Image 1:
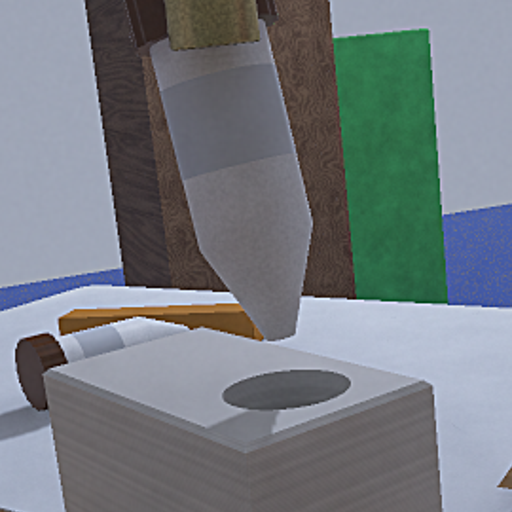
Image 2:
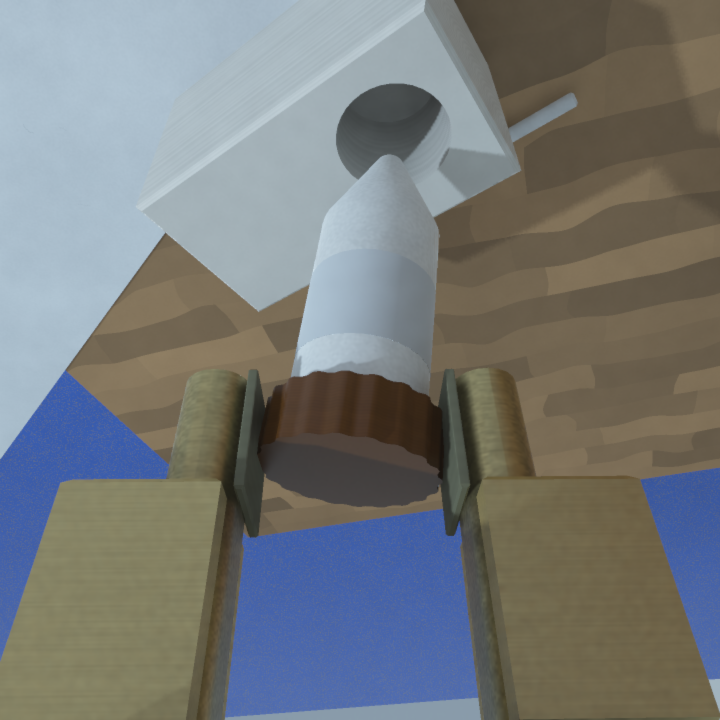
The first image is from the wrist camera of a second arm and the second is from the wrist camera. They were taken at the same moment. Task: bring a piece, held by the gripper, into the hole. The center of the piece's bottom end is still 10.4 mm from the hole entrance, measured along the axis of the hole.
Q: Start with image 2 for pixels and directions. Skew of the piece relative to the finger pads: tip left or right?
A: right
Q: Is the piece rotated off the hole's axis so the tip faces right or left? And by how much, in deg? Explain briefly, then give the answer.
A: Tip at (389, 165)
50 mm back along its center line: (363, 359)
If it were straight, that would be at (403, 337)
The difference has a component of 42.4 px left
At about 5.93 px/mm, that's 42.4 / 5.93 = 7.2 mm
Its rear end leans asin(7.2 / 50) = 8° that way, so its tip points right
Answer: right, 8 deg
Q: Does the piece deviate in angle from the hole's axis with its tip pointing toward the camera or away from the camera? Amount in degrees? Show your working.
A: Tip at (389, 165)
50 mm back along its center line: (363, 359)
If it were straight, that would be at (403, 337)
The difference has a component of 22.0 px away from the camera
At about 3.88 px/mm, that's 22.0 / 3.88 = 5.7 mm
Its rear end leans asin(5.7 / 50) = 7° that way, so its tip points toward the camera
Answer: toward, 7 deg
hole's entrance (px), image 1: (286, 388)
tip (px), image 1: (281, 337)
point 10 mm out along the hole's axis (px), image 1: (281, 341)
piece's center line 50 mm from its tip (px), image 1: (221, 93)
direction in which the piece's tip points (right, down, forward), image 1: [0.24, 0.97, 0.10]
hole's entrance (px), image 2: (393, 140)
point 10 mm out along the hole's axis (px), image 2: (395, 165)
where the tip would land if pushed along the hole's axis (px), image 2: (388, 139)
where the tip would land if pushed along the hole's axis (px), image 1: (286, 386)
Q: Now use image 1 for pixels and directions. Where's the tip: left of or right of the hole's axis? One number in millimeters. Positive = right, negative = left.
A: 0.1
